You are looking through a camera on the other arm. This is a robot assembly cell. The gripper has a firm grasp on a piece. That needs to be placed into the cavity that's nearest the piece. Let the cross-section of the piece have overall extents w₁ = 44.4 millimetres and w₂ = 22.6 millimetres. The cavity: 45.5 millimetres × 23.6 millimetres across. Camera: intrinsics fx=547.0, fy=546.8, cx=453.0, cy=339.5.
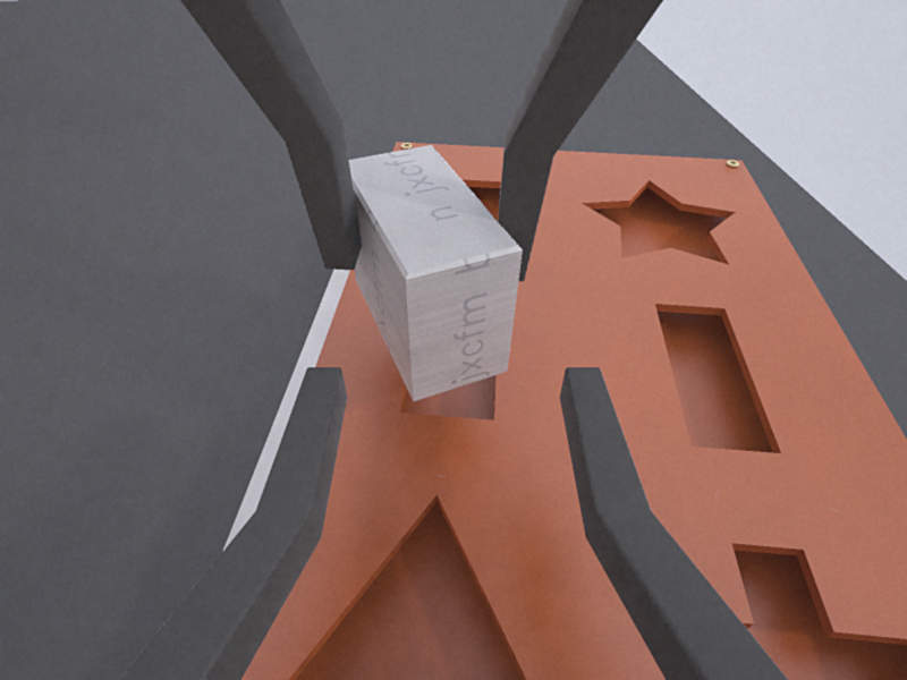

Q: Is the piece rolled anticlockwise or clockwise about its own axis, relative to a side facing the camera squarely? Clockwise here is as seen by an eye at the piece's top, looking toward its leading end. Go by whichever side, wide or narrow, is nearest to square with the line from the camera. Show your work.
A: Across its leading end, its midline runs from (384, 335) to (464, 313)
Square to the camera, that would run from (382, 325) to (467, 322)
So it's rolled about 20° anticlockwise
So: anticlockwise

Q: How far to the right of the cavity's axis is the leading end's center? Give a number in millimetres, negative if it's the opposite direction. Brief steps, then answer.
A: Leading end at (425, 324), cavity at (454, 350)
Gap along the axis ≈ 16.1 mm
Pushed straight in, it lands at (426, 367)
Its miss has a component of 27.9 px to the left
Scale that way ≈ 3.67 px/mm
Offset = 27.9 / 3.67 = 7.6 mm
So: -7.6

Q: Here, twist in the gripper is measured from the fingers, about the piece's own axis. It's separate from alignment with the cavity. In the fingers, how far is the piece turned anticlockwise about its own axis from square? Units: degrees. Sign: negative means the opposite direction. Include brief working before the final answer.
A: Across its leading end, its midline runs from (384, 335) to (464, 313)
Square in the fingers, that would run from (383, 321) to (467, 327)
So it's rolled about 28° anticlockwise
So: 28

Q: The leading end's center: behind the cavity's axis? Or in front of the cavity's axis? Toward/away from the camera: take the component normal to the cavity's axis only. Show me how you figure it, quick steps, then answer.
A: Leading end at (425, 324), cavity at (454, 350)
Gap along the axis ≈ 16.1 mm
Pushed straight in, it lands at (426, 367)
Its miss has a component of 17.1 px toward the viewer
Scale that way ≈ 2.69 px/mm
Offset = 17.1 / 2.69 = 6.4 mm
So: in front

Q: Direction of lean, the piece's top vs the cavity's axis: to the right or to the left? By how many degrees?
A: 0 degrees

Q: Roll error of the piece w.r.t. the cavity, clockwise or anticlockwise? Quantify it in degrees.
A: 28 degrees anticlockwise

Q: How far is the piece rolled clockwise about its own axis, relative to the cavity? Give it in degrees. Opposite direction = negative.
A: -28

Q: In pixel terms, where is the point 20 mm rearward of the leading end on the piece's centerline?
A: (423, 258)

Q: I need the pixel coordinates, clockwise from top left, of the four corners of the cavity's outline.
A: (422, 294), (499, 299), (494, 420), (399, 412)

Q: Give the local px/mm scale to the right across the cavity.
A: 3.6

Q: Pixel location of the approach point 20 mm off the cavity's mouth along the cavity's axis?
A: (455, 295)

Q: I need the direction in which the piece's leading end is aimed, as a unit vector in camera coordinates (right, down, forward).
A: [-0.01, 0.70, 0.71]

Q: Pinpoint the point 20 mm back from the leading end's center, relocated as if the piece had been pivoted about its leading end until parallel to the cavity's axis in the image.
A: (423, 258)

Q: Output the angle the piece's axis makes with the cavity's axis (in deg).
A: 0
